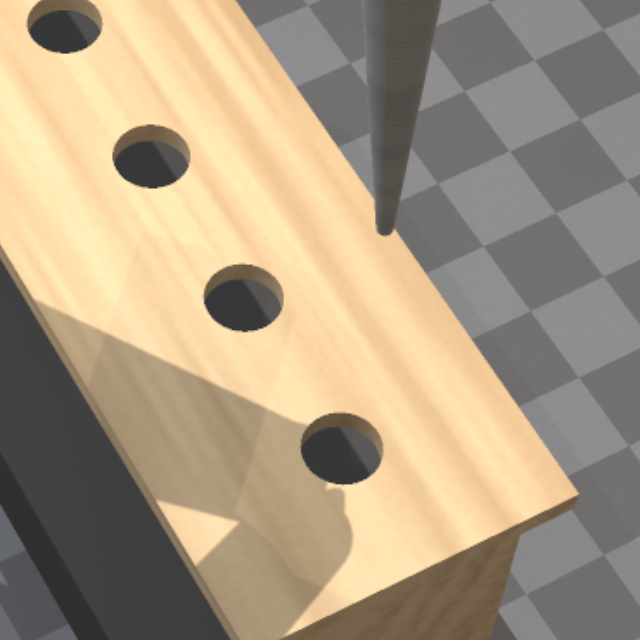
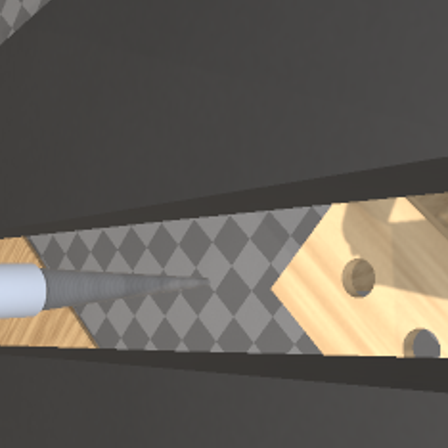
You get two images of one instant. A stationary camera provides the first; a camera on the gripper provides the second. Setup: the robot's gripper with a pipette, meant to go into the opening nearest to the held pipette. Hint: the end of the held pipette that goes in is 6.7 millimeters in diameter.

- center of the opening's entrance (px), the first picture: [342, 448]
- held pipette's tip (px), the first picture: [384, 228]
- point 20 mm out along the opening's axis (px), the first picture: [362, 325]
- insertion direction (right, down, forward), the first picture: [-0.03, 0.53, 0.85]
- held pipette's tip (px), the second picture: [207, 282]
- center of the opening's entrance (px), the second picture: [358, 278]
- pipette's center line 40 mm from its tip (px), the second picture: [12, 290]
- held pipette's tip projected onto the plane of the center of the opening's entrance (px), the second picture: [355, 276]
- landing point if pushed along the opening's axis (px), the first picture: [347, 452]
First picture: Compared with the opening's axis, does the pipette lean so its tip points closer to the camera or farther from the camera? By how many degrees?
closer, 1 deg
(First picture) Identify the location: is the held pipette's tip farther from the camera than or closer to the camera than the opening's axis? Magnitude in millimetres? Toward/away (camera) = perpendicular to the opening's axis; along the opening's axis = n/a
closer, 0.4 mm
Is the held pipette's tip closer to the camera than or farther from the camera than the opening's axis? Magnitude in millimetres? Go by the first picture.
closer, 0.4 mm
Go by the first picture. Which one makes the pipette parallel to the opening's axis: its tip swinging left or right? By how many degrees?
left, 3 deg
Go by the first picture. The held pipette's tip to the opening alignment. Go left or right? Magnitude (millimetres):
left, 0.5 mm
